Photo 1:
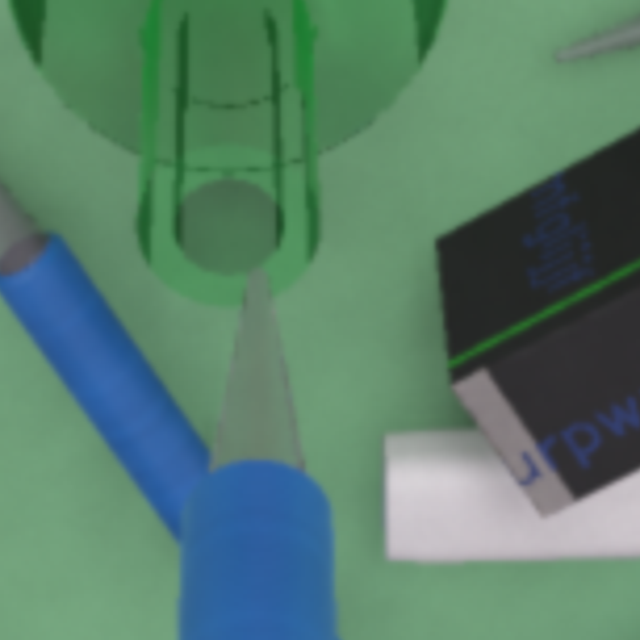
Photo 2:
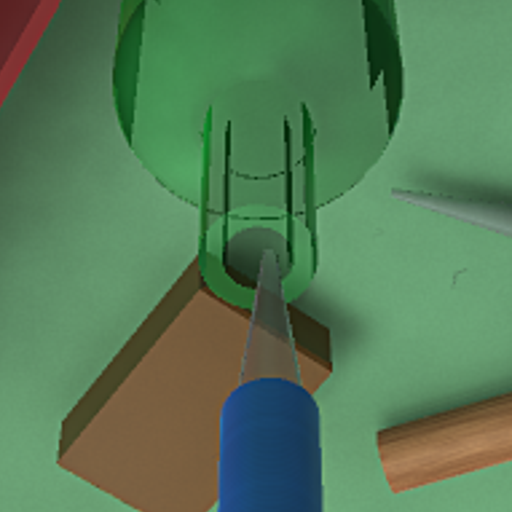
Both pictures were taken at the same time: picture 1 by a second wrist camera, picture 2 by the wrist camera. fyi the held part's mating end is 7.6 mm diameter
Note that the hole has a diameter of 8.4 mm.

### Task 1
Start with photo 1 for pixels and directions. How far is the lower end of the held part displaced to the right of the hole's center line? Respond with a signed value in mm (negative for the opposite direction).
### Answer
2
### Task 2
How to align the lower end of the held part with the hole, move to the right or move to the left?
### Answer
Left
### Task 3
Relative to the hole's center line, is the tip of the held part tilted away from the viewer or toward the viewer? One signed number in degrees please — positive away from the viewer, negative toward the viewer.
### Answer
0.3
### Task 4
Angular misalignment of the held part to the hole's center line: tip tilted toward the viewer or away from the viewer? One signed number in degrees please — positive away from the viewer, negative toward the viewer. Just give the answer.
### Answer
0.3
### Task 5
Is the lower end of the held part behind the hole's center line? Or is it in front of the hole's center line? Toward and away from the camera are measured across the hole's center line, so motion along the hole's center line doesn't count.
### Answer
Behind
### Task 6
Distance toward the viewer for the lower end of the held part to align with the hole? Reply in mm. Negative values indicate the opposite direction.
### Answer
2
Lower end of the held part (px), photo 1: (258, 276)
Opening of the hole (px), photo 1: (228, 227)
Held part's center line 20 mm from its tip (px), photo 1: (257, 420)
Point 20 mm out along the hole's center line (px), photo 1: (229, 368)
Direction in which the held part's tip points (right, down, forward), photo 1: [0.00, -0.62, 0.78]
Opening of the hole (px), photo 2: (258, 258)
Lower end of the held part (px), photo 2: (269, 254)
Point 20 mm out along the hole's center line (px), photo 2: (258, 350)
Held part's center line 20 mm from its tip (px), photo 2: (270, 350)
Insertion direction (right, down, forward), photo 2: [-0.01, -0.63, 0.78]
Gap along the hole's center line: 4 mm
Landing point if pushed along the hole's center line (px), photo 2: (269, 238)
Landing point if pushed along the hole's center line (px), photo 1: (257, 250)
